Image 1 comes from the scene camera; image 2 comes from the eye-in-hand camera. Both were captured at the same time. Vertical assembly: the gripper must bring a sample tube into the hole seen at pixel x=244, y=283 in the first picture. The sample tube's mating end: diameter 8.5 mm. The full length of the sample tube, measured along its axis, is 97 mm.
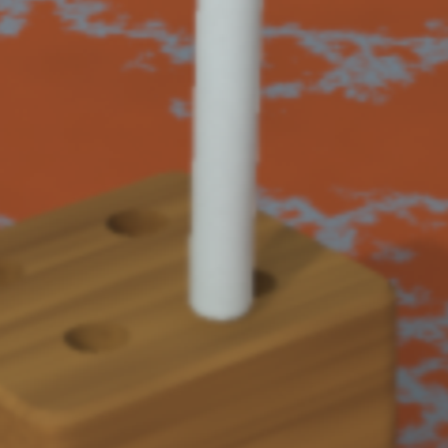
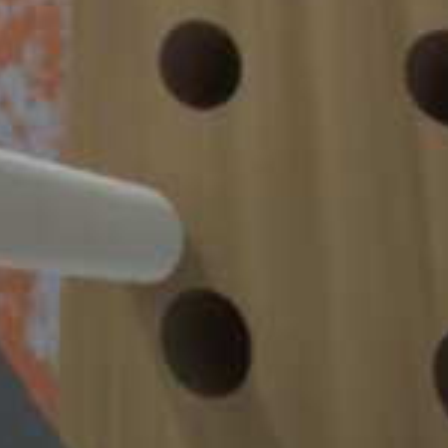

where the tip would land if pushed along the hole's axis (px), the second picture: x=149, y=236
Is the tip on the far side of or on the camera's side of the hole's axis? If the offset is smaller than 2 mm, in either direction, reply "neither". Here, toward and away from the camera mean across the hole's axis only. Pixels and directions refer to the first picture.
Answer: camera's side
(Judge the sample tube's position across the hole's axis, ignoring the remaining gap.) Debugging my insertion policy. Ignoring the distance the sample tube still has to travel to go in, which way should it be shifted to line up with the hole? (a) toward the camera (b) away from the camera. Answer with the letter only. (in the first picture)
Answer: b
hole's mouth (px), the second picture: x=205, y=342
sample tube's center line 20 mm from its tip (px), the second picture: x=69, y=220
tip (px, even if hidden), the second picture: x=145, y=234
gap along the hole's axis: 1.5 mm
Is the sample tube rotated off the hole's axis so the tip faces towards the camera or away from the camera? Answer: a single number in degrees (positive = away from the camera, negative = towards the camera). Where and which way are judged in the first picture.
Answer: +1
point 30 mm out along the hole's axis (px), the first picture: x=240, y=82
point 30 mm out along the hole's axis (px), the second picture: x=106, y=328
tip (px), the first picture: x=220, y=305
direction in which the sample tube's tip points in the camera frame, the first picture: [-0.03, 0.85, 0.53]
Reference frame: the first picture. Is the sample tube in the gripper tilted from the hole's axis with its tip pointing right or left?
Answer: left
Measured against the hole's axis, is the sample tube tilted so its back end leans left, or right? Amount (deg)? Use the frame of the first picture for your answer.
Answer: 3° right
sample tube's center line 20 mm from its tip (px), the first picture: x=224, y=172
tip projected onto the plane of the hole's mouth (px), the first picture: x=220, y=315
